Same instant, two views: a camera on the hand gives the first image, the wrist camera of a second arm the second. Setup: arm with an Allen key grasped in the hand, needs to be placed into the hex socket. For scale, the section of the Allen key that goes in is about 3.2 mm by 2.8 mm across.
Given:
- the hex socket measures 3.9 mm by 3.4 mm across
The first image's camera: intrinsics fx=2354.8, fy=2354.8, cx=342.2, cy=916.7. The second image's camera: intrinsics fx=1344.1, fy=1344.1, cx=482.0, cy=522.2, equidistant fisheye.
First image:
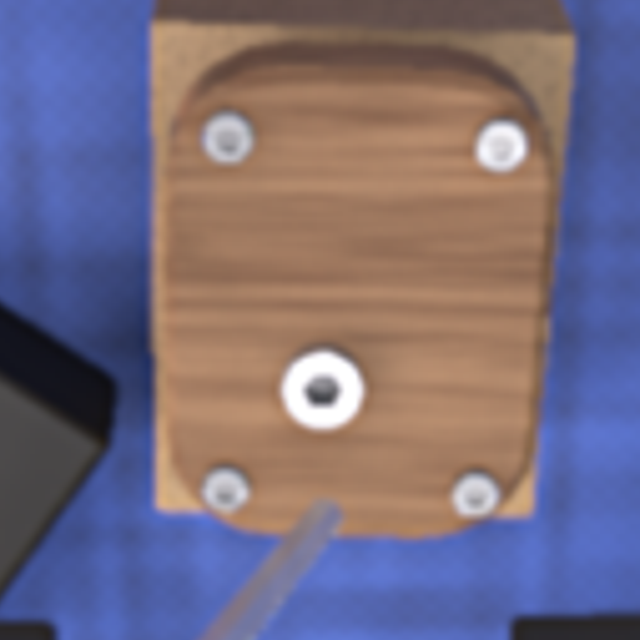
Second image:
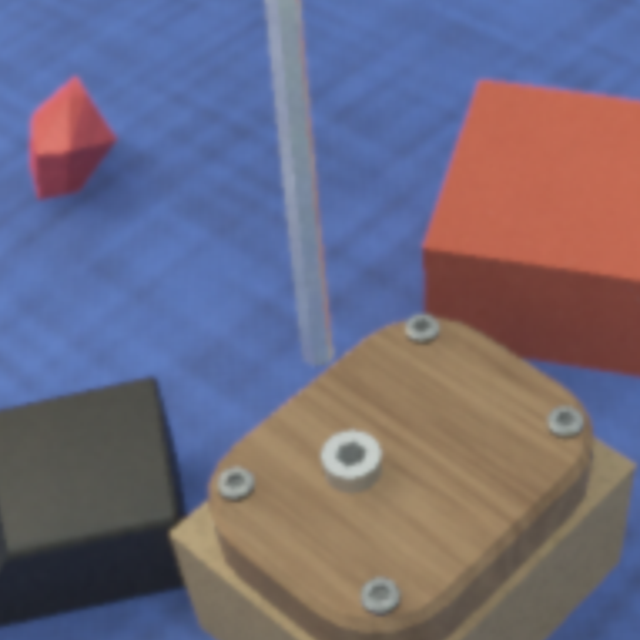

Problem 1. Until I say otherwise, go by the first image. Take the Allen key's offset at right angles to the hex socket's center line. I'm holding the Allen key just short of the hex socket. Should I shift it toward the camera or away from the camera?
I should shift it toward the camera.
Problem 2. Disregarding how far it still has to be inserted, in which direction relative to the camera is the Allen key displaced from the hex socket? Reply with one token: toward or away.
away
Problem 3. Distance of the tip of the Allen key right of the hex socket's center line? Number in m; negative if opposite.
0.000
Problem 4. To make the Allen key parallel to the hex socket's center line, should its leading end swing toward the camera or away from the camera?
toward
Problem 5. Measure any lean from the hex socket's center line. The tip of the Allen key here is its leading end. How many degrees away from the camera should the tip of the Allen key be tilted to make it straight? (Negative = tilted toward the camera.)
-13°
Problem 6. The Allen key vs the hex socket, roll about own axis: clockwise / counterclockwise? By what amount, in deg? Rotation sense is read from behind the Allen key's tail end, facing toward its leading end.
Can't tell exactly from this view: somewhere between 15° clockwise and 17° counterclockwise. A closer look or another angle would help.
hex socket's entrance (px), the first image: [322, 391]
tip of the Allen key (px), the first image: [326, 515]
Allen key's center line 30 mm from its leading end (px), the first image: [246, 615]
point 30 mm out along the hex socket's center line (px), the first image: [331, 546]
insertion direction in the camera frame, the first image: [-0.03, -0.58, 0.81]
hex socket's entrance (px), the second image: [351, 453]
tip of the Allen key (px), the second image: [318, 359]
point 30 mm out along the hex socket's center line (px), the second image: [330, 264]
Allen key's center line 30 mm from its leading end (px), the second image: [290, 81]
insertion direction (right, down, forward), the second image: [-0.01, 0.57, 0.82]
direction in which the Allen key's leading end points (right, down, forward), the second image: [0.03, 0.79, 0.62]
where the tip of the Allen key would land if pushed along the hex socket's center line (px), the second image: [332, 469]
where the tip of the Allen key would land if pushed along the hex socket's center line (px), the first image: [321, 422]
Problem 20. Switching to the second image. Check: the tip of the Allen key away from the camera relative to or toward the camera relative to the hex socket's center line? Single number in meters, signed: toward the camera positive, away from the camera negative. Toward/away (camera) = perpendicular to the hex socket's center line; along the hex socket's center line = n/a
0.002
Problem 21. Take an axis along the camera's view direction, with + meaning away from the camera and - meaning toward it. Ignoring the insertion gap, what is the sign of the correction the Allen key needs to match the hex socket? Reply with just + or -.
+
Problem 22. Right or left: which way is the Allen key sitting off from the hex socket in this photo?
left
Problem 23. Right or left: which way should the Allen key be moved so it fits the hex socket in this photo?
right
